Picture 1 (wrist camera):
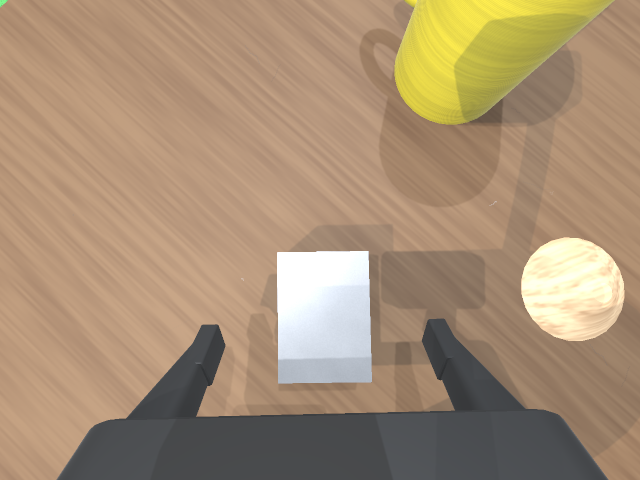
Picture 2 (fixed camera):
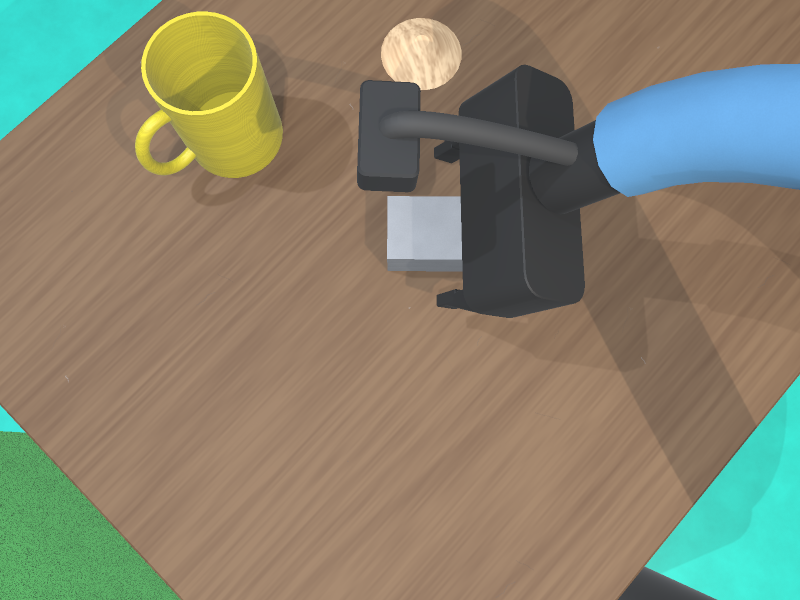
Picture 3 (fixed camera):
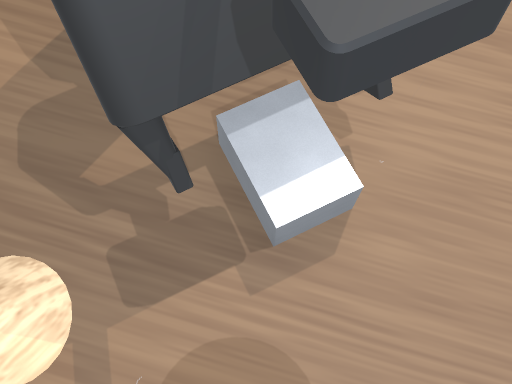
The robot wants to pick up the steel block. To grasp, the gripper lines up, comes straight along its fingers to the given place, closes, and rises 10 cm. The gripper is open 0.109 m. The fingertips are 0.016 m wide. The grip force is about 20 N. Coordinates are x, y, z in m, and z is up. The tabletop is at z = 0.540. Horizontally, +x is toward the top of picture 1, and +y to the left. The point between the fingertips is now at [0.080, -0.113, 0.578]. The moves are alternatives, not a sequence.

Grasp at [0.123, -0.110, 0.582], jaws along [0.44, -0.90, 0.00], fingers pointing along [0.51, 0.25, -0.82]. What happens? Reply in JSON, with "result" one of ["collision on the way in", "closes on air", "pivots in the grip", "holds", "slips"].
{"result": "closes on air"}

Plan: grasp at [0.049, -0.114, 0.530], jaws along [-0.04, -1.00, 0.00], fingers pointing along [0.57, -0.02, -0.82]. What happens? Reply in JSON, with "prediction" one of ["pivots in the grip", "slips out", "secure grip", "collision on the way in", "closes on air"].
{"prediction": "collision on the way in"}

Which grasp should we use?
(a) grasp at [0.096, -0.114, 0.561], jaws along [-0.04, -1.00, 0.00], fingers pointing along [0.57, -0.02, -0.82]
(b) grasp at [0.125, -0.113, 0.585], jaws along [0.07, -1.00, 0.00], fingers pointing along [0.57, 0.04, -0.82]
(a)

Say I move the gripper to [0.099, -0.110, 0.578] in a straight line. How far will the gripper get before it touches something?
All the way

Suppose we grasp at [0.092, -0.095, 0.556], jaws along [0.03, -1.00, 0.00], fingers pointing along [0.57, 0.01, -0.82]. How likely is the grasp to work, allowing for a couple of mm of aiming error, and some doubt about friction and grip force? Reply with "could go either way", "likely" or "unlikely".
likely

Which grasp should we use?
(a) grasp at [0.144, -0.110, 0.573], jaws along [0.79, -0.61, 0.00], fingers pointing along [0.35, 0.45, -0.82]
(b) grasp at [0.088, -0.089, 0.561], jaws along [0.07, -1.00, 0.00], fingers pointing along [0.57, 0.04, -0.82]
(b)
